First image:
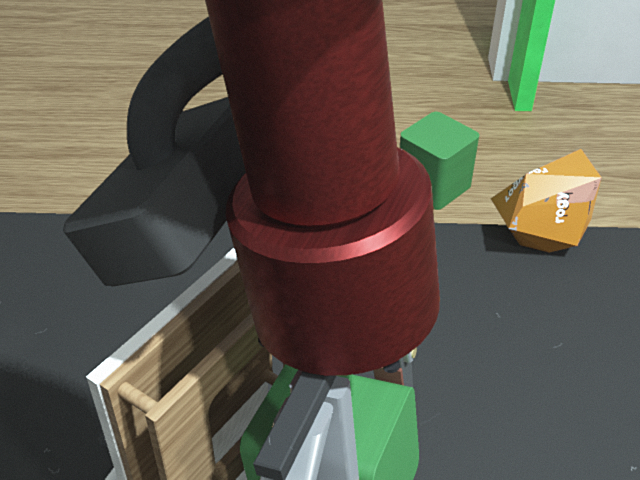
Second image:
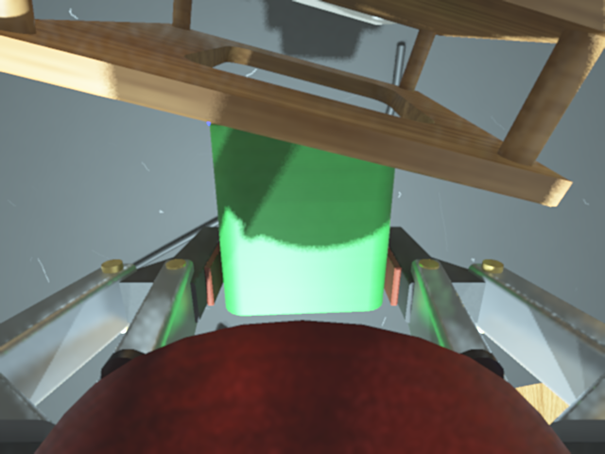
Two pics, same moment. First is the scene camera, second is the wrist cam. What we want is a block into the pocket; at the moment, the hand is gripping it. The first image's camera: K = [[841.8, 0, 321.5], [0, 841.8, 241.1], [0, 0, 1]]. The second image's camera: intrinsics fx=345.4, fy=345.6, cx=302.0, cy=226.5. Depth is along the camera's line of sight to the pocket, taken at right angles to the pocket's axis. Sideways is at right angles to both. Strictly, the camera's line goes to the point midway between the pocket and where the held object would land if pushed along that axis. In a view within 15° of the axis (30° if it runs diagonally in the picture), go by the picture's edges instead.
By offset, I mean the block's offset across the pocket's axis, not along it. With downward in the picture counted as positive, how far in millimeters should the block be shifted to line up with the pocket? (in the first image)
-7.9 mm
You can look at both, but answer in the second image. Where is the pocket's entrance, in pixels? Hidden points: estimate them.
[308, 95]
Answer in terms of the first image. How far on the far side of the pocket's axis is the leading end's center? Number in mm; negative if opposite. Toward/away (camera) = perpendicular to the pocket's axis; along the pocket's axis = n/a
15.5
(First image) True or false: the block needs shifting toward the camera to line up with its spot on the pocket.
True
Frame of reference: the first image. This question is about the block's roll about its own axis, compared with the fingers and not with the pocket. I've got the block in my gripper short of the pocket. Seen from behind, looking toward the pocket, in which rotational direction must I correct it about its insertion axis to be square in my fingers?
Counter-clockwise
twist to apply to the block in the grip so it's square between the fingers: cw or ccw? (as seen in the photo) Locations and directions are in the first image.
ccw
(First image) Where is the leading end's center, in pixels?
[274, 438]
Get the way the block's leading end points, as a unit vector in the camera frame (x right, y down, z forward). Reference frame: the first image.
[-0.92, -0.14, 0.37]
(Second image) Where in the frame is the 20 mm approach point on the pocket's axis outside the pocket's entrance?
[289, 176]
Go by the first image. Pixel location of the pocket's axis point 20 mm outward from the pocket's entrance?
[296, 426]
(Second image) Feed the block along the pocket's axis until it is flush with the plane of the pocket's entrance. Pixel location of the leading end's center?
[309, 84]
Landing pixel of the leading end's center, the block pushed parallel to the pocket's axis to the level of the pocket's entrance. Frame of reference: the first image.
[255, 426]
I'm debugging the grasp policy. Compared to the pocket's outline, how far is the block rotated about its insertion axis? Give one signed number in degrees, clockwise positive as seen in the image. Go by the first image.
4°
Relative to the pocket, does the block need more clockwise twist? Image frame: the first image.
No.
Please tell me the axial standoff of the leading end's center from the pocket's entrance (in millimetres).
9.1 mm
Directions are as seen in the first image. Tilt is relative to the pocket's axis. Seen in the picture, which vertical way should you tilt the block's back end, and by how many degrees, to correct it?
Down, 17°
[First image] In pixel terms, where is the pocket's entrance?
[253, 399]
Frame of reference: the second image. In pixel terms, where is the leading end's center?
[301, 118]
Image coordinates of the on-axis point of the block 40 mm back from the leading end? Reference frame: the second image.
[301, 247]
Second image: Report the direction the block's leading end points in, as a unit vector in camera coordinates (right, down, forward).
[0.00, -0.94, -0.35]
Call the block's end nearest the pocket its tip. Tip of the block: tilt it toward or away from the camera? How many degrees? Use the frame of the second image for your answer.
Toward, 9°
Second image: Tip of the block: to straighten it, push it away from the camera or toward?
Toward
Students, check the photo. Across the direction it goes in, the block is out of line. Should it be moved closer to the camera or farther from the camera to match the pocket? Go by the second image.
Closer
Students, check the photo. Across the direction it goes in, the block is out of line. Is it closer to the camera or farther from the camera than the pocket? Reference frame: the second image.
Farther
